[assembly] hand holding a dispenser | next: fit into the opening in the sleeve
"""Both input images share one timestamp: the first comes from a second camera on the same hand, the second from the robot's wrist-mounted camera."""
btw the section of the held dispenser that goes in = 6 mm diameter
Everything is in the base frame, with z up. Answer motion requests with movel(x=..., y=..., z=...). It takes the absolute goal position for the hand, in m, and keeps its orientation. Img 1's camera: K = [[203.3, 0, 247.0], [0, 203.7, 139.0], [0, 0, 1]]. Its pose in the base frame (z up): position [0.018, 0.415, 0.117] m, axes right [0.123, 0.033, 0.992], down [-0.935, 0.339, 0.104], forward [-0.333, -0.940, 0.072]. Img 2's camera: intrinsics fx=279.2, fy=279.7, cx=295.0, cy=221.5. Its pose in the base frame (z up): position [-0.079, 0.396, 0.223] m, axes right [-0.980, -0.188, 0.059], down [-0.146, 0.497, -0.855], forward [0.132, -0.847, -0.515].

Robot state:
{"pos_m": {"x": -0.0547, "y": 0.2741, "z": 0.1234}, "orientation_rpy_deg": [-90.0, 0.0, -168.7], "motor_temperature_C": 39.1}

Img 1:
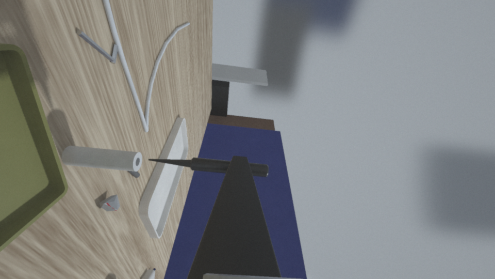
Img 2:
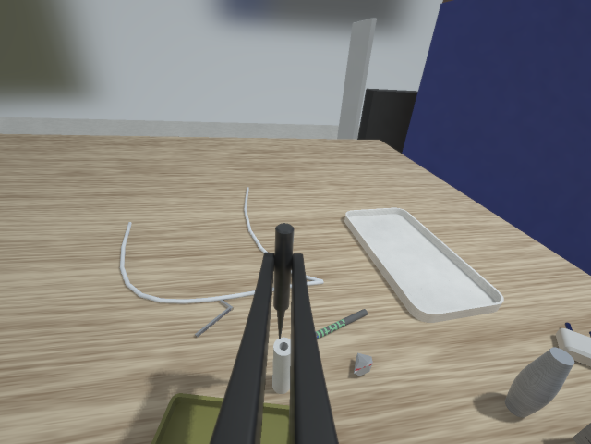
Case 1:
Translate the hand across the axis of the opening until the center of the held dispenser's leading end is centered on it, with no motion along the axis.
movel(x=-0.0577, y=0.2735, z=0.1234)
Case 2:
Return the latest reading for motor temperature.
39.1 C
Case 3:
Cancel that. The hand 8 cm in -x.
movel(x=-0.1347, y=0.2741, z=0.1234)
